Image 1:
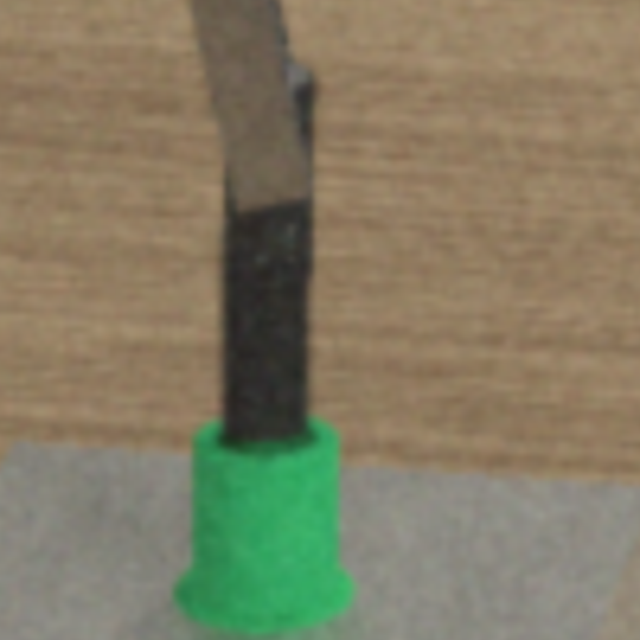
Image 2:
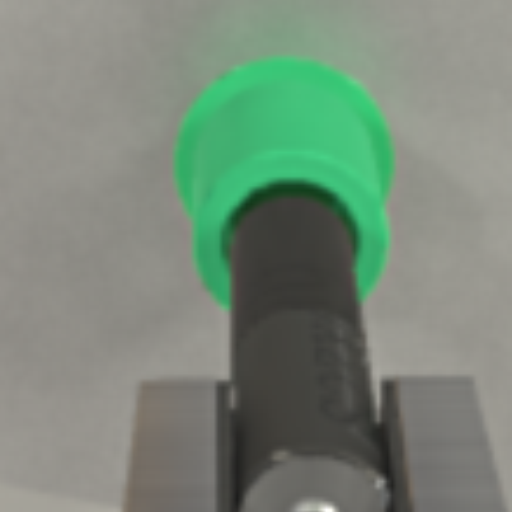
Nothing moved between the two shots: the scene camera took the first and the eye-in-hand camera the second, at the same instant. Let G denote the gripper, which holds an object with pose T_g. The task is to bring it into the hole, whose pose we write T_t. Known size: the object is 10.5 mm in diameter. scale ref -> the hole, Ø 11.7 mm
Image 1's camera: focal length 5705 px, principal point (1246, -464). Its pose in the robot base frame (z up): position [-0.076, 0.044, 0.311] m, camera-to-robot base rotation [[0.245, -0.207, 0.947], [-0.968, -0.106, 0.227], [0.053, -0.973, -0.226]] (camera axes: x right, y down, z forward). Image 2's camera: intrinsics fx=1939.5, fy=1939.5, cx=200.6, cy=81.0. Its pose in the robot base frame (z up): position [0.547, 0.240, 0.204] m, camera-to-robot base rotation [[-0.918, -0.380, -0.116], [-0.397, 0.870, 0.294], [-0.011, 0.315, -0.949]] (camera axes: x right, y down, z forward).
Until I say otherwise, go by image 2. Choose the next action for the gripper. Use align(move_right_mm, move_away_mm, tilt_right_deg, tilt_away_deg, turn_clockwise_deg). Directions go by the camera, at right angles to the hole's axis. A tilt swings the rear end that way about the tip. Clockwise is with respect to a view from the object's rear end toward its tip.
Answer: align(0.0, -0.3, 0, 0, 0)
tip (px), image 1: (264, 427)
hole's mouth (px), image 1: (266, 436)
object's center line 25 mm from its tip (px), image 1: (267, 228)
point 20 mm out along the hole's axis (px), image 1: (268, 277)
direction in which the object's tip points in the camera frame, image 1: [-0.05, 0.97, 0.23]
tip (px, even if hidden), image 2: (291, 251)
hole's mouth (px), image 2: (290, 243)
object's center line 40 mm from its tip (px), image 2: (310, 489)
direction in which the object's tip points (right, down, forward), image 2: [0.01, -0.31, 0.95]
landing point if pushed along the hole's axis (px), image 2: (290, 246)
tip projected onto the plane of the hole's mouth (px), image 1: (264, 436)
